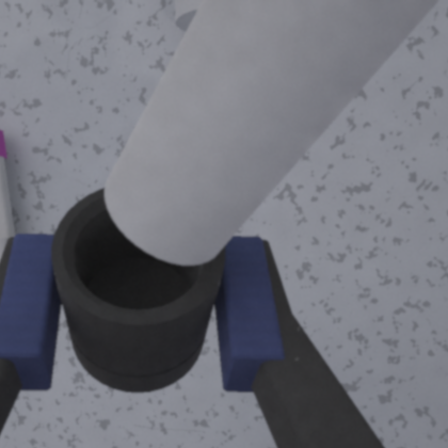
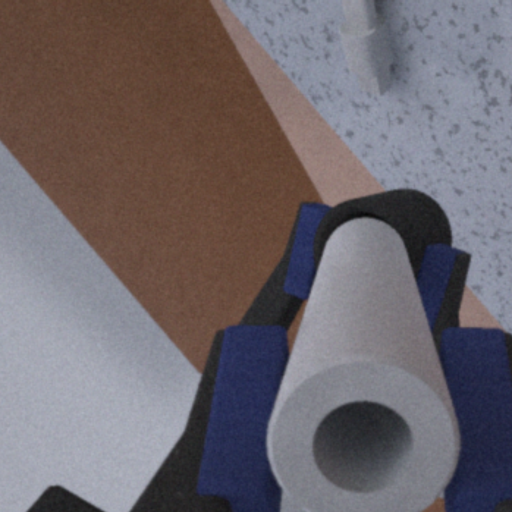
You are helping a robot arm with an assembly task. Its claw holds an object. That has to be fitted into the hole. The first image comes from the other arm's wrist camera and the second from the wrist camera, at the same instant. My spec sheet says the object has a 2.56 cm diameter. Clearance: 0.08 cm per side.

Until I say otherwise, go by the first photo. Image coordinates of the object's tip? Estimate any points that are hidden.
(166, 211)

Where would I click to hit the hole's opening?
(138, 246)

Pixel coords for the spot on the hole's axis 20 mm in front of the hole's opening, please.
(139, 179)

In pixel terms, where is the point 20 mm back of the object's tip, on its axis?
(221, 132)

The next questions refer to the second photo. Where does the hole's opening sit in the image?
(361, 255)

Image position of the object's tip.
(365, 260)

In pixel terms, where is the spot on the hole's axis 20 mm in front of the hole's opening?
(332, 266)

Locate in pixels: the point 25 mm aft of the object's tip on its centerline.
(364, 277)

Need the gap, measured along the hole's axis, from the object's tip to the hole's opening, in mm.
9.3 mm

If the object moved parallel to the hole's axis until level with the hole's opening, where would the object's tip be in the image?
(377, 255)

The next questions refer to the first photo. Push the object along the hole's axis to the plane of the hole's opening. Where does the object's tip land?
(164, 239)

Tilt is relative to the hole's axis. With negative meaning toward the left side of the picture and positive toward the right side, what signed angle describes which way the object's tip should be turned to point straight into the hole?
+24°

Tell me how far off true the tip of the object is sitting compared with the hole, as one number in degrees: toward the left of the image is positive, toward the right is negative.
24°

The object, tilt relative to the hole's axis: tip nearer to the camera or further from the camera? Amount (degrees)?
nearer, 8°

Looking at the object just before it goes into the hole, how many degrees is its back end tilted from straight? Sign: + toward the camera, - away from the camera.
-8°

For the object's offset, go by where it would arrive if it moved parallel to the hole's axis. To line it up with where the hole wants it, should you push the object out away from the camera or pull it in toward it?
Pull in

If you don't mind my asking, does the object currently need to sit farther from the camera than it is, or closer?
closer

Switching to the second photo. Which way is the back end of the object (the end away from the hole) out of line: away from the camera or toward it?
Toward it
